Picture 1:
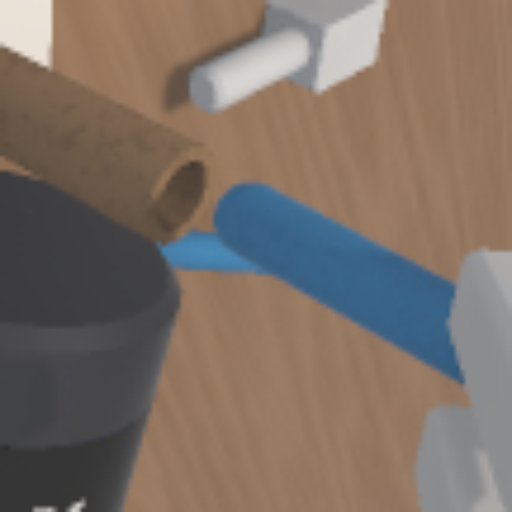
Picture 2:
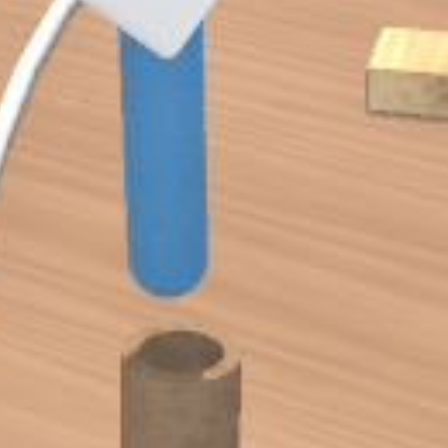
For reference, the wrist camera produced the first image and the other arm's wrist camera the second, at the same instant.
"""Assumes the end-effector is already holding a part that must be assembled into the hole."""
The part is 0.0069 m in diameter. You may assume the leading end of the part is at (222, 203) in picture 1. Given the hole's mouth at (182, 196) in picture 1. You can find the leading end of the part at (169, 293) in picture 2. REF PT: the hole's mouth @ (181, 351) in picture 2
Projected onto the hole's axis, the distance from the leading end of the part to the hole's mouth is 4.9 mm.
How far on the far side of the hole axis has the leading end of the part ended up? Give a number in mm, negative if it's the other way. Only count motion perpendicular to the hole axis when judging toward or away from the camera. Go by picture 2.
1
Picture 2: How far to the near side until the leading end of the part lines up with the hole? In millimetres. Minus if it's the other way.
1
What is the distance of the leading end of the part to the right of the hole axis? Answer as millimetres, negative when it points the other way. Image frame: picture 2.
-1
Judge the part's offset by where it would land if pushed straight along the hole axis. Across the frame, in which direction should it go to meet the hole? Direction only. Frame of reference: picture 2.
right
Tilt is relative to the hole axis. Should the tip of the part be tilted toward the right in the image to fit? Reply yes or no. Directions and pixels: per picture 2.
no
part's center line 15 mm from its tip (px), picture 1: (357, 278)
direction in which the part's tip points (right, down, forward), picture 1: [-0.67, -0.41, 0.62]
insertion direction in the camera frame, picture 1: [-0.70, -0.40, 0.59]
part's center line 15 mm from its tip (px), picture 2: (163, 132)
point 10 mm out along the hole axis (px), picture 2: (183, 246)
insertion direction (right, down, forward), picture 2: [-0.01, 0.92, 0.39]
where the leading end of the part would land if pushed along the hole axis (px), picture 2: (168, 343)
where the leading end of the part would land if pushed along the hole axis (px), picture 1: (181, 182)
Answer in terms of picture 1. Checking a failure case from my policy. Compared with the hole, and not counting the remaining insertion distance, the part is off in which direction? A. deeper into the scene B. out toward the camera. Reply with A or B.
B
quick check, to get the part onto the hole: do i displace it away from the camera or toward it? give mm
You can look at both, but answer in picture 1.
away from the camera, 1 mm
